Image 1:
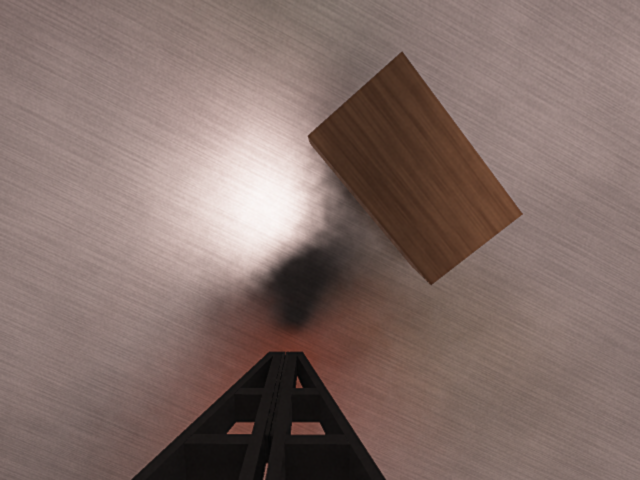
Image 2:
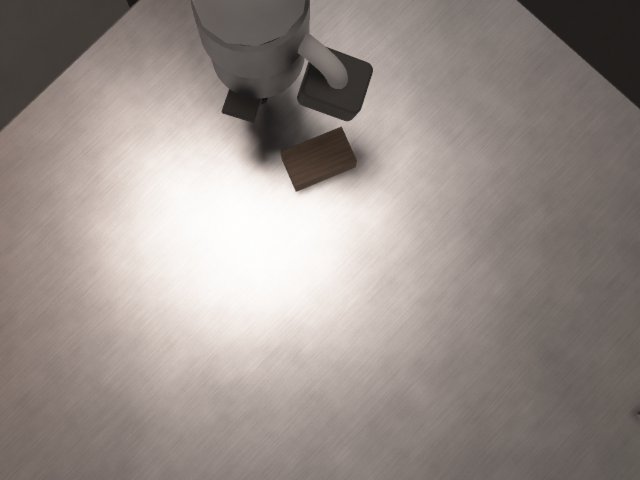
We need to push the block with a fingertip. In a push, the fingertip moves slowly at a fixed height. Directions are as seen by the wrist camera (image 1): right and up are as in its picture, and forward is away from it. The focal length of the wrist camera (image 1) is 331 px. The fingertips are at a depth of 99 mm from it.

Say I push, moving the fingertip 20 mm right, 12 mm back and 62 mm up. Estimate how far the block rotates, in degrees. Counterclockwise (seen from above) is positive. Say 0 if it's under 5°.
-31

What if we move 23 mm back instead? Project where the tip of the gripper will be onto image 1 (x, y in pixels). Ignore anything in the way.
[276, 398]
